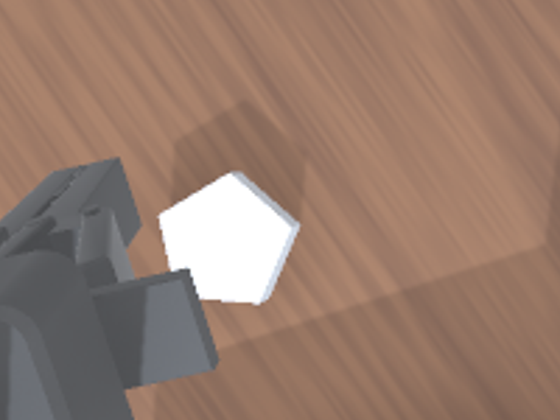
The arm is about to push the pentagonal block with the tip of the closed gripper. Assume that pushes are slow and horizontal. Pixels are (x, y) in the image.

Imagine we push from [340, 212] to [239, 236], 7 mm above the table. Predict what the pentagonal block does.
It slides along with almost no turn.
